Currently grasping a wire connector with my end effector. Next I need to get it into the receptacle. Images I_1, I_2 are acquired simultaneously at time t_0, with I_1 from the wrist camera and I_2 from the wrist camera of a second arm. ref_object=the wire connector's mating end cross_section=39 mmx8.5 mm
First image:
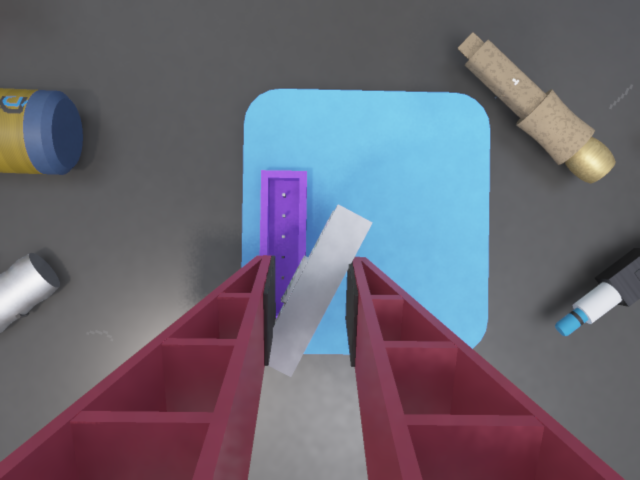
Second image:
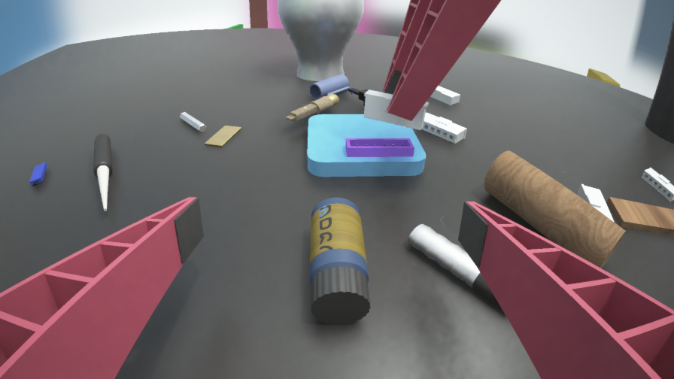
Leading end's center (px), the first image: [312, 283]
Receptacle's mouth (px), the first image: [282, 246]
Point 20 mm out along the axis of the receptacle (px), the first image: [279, 247]
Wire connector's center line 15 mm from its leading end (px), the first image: [314, 290]
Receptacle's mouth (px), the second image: [380, 142]
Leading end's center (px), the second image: [393, 121]
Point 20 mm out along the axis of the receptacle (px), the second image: [382, 114]
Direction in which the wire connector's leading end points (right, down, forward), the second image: [-0.05, 0.82, 0.58]
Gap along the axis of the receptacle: 11 mm
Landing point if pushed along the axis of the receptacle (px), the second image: [391, 136]
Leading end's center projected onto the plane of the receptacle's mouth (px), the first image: [312, 280]
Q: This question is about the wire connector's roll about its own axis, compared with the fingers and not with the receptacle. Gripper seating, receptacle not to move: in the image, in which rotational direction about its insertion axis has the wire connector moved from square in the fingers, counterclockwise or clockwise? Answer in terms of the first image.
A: Clockwise
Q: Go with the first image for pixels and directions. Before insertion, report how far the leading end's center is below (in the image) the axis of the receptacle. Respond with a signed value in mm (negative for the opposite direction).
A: 10
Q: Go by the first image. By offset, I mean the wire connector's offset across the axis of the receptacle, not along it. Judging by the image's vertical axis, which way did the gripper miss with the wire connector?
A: Down
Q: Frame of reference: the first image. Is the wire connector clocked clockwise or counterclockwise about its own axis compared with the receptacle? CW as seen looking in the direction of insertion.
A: Clockwise
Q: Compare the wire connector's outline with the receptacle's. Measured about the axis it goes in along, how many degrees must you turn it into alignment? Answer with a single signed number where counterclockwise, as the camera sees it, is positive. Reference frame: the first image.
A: +26.9 degrees
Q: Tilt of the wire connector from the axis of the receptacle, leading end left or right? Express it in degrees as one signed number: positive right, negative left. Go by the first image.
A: -0.8
